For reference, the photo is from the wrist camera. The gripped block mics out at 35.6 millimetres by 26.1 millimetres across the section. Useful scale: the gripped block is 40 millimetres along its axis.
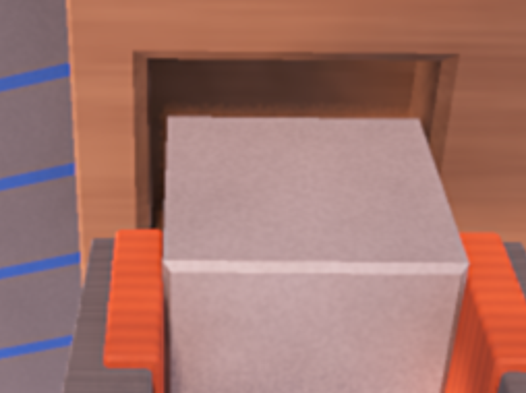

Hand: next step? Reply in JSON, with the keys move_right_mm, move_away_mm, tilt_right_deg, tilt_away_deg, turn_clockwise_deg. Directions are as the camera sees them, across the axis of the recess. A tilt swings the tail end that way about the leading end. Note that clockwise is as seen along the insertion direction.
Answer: {"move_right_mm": 0.6, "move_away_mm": -0.1, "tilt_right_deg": 0, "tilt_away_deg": 0, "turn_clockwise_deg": 0}
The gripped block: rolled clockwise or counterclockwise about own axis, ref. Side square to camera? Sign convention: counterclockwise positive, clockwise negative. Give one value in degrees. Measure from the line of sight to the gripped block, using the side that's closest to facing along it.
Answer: -10
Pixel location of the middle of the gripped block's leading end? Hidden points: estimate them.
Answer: (287, 195)
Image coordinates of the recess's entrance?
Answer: (288, 168)
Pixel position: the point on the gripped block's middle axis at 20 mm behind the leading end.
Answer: (297, 268)
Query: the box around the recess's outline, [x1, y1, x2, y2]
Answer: [146, 63, 444, 262]
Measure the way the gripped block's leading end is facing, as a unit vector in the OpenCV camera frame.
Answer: [0.00, -0.61, 0.79]
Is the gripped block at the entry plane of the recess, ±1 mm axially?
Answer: no
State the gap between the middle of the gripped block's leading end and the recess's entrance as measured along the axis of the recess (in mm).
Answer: 7.9
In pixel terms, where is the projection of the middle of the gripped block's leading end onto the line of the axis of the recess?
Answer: (291, 194)
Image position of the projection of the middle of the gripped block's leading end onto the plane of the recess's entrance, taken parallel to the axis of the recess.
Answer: (284, 170)
